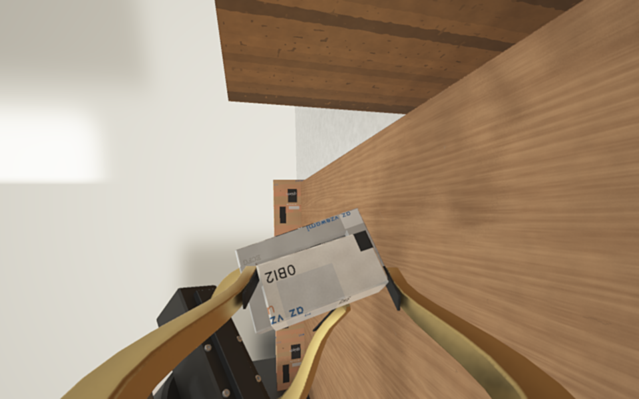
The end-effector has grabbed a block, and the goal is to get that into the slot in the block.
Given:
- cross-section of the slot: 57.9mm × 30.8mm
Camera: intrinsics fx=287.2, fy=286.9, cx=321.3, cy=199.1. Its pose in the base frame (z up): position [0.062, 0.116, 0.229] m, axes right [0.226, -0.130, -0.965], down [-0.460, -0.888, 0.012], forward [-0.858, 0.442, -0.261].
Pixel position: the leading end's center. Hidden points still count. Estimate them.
(320, 285)

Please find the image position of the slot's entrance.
(311, 271)

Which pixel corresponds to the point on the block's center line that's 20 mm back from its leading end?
(322, 274)

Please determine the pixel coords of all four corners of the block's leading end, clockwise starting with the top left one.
(264, 279), (357, 248), (376, 291), (277, 328)

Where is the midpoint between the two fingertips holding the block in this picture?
(321, 271)

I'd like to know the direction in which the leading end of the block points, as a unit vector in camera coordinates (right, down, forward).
[-0.06, 0.49, 0.87]

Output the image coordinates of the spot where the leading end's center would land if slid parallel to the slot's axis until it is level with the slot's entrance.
(320, 293)

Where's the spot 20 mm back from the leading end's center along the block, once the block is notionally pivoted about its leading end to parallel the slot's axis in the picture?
(320, 277)

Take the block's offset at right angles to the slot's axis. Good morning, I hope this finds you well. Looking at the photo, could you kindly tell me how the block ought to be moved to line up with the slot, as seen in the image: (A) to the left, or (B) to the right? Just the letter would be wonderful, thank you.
A

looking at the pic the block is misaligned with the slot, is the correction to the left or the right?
to the left

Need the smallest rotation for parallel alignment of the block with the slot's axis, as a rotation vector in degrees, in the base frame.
[1, -4, -3]

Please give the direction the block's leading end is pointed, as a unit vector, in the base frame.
[-0.99, -0.05, -0.17]

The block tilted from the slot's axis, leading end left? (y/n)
yes

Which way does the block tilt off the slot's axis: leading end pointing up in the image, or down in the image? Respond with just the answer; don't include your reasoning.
down

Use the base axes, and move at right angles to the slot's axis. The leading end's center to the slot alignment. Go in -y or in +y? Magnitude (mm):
+y, 13.8 mm

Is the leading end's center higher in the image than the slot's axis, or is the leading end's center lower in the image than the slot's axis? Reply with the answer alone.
lower

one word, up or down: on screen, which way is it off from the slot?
down

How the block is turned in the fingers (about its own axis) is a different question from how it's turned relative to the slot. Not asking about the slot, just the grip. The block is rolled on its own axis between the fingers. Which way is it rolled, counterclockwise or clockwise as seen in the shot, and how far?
Counterclockwise, 20.6°

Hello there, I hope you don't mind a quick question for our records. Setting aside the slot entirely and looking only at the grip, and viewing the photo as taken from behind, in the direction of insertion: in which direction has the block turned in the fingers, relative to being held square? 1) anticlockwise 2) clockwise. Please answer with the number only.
1

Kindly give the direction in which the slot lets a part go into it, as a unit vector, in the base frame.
[-0.97, 0.00, -0.23]
